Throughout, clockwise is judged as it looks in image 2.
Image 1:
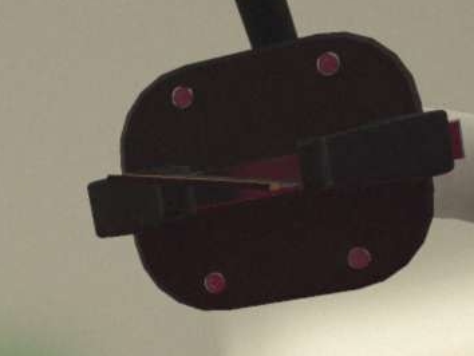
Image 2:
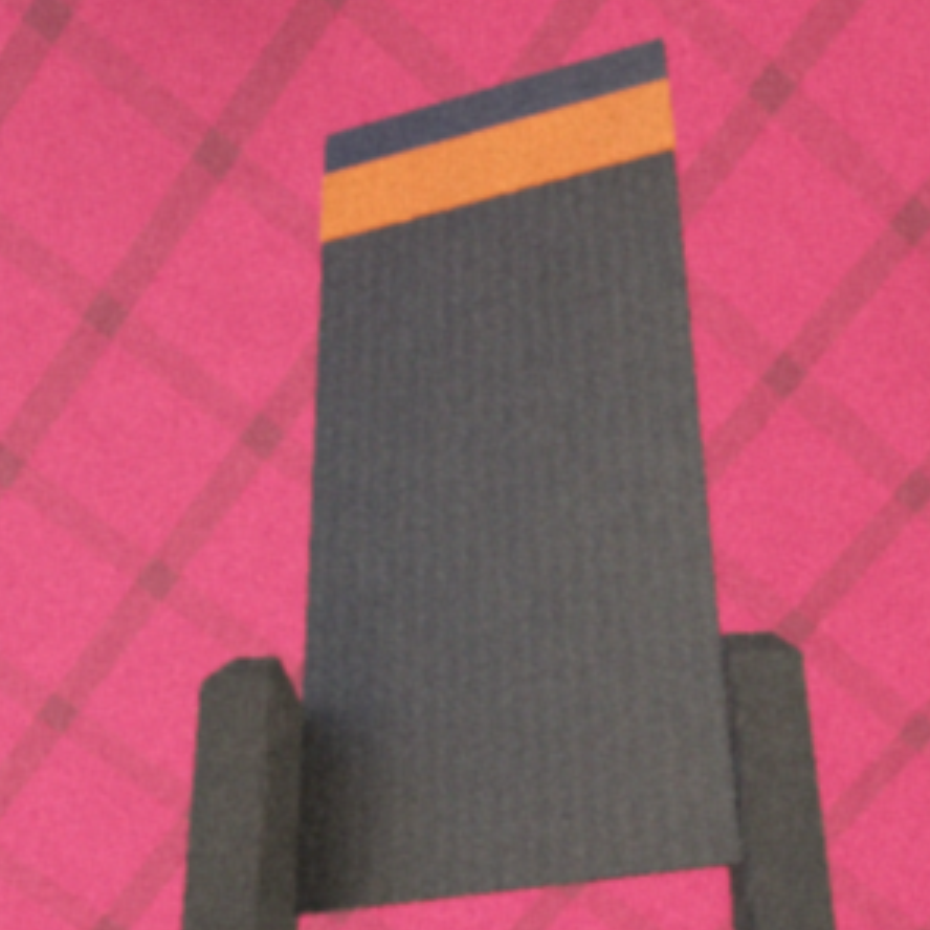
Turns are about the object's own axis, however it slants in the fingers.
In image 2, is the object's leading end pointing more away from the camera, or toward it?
Away
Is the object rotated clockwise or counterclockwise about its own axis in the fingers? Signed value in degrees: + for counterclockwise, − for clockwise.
14
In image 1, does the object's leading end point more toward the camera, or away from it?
Toward
